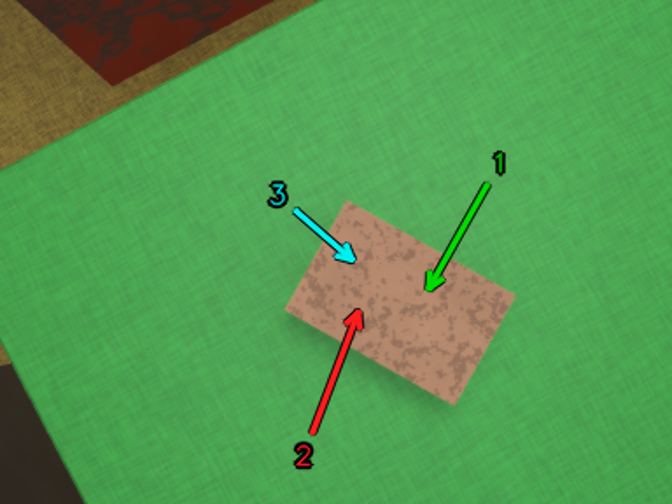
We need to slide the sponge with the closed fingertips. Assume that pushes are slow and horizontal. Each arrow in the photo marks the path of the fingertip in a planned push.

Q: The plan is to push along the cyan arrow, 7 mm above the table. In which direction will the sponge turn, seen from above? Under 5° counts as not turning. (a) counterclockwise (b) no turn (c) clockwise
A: b
